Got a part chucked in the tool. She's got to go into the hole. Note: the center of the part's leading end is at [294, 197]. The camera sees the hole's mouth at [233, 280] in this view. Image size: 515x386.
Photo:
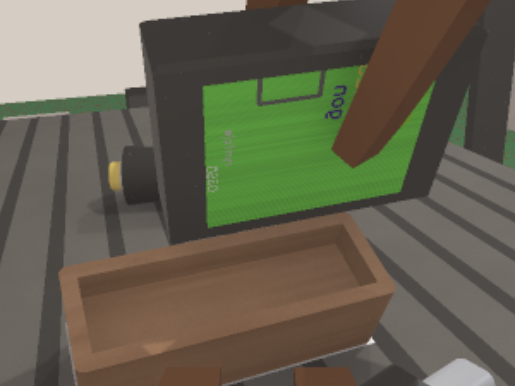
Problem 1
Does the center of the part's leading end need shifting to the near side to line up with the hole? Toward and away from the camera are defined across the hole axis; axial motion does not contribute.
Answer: Yes

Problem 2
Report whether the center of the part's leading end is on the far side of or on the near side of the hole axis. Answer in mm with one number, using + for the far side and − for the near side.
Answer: 24

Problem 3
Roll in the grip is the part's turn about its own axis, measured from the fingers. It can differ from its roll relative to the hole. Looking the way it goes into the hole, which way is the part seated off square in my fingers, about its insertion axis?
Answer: Clockwise

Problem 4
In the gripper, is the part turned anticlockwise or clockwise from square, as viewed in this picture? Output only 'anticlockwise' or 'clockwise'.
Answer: clockwise

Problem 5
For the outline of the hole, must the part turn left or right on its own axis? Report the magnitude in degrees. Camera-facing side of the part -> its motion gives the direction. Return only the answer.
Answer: 5° right

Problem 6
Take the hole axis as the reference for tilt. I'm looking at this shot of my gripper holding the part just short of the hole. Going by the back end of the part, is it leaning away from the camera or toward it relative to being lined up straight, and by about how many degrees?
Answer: Toward the camera, 2°

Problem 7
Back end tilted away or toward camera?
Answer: toward
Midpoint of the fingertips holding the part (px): [305, 111]
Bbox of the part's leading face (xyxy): [164, 157, 420, 243]
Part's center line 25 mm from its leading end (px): [303, 123]
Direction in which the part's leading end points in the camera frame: [-0.04, 0.69, 0.72]
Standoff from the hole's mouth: 8 mm
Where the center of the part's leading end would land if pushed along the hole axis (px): [288, 217]
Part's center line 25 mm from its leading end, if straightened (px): [313, 122]
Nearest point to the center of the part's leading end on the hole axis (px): [237, 259]
